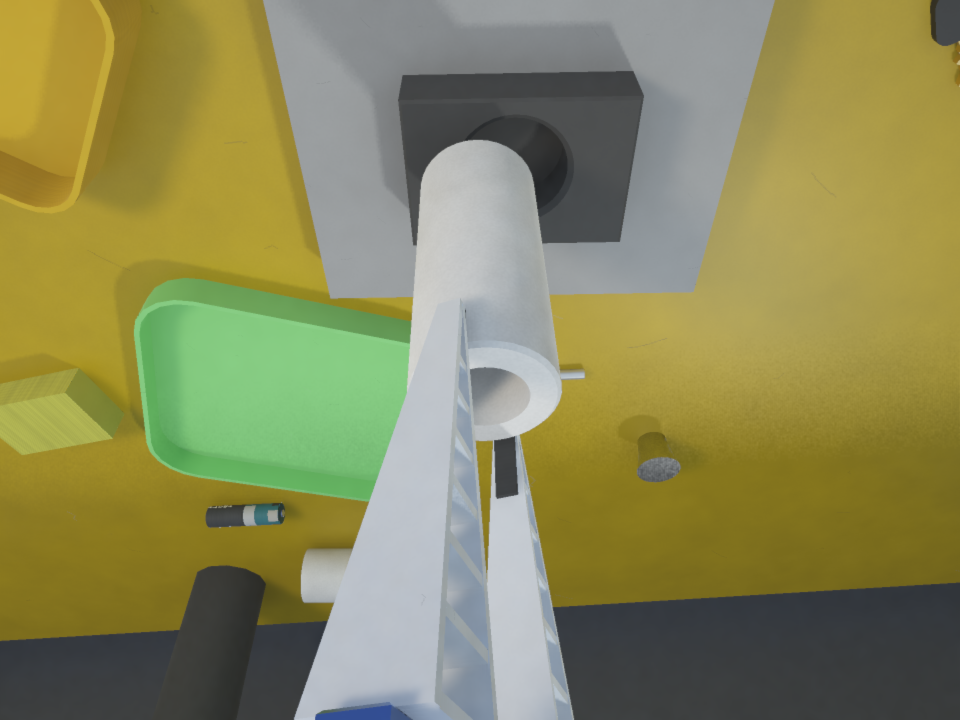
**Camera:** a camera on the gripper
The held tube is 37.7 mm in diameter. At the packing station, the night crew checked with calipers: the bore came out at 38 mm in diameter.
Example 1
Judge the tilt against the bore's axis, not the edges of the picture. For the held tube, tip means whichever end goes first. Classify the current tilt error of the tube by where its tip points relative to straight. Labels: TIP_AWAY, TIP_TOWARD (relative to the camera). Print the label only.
TIP_TOWARD
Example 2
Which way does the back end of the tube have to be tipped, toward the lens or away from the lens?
Toward the lens
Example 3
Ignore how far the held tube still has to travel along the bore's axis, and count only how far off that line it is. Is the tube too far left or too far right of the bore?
left
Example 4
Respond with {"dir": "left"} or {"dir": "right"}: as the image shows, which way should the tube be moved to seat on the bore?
{"dir": "right"}
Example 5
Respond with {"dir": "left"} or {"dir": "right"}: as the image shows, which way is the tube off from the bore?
{"dir": "left"}
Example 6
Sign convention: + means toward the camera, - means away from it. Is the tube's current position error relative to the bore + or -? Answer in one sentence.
The error is +.
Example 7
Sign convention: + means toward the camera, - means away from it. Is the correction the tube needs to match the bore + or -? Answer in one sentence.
The correction is -.
